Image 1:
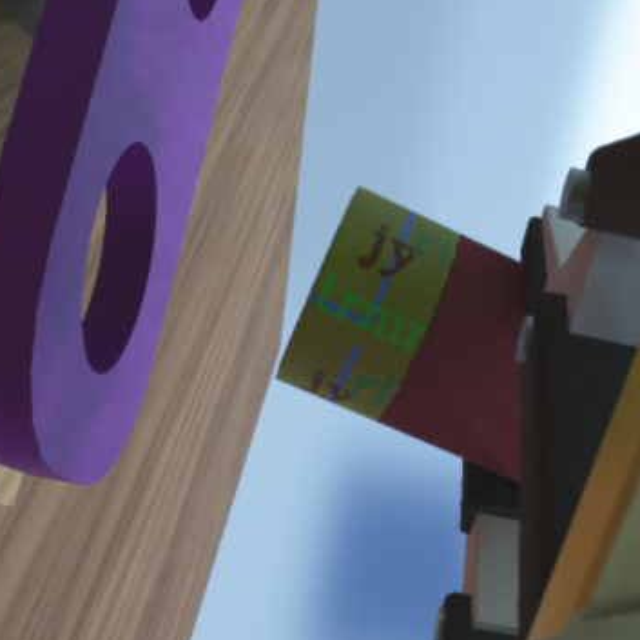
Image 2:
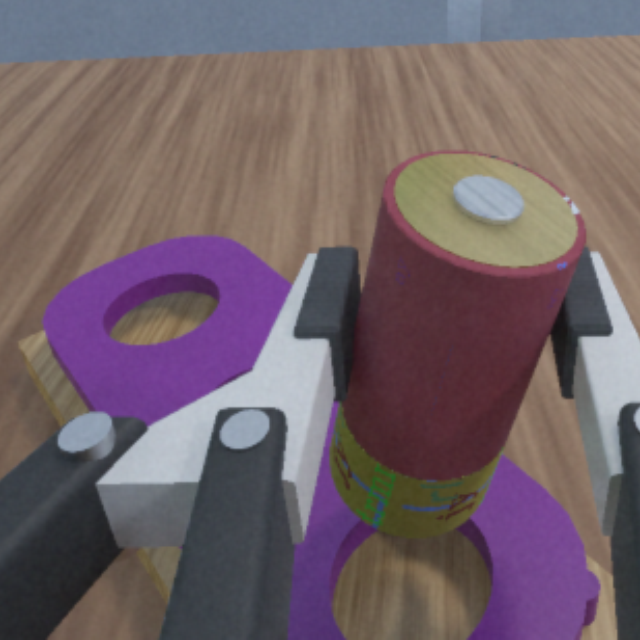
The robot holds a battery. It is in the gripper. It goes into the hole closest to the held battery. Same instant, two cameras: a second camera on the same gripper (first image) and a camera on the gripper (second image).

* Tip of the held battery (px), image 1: [315, 281]
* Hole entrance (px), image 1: [122, 260]
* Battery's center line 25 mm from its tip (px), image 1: [495, 362]
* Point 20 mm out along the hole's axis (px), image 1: [292, 295]
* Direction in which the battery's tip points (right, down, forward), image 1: [-0.90, -0.39, -0.19]
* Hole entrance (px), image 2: [412, 572]
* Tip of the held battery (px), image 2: [411, 457]
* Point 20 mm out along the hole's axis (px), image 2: [408, 493]
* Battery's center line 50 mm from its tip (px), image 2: [487, 203]
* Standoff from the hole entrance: 22 mm
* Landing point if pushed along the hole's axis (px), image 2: [414, 543]
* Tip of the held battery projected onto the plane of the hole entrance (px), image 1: [135, 243]
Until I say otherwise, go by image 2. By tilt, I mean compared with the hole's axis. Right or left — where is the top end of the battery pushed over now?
It is pushed over to the right.
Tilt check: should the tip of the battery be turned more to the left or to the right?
right
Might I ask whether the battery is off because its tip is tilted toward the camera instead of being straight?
No
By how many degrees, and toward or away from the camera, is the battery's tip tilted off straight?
4 degrees, away from the camera.
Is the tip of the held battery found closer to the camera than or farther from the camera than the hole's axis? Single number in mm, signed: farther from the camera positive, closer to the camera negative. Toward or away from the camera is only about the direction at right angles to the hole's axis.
5
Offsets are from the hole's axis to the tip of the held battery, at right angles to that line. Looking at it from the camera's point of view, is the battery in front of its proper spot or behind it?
behind
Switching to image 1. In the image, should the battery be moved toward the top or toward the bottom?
Bottom
